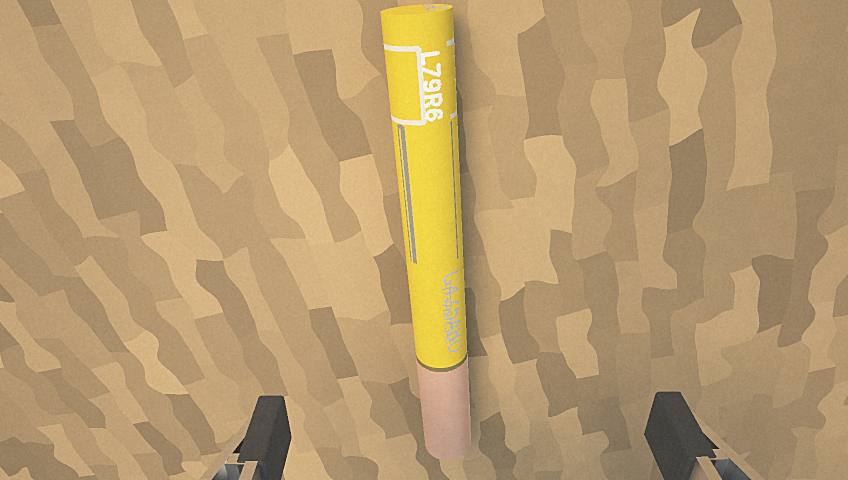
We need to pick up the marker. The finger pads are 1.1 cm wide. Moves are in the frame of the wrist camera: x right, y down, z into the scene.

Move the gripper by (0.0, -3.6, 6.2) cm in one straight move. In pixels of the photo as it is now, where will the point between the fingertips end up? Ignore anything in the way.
(452, 253)

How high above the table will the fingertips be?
-2.3 cm

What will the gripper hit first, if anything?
The table
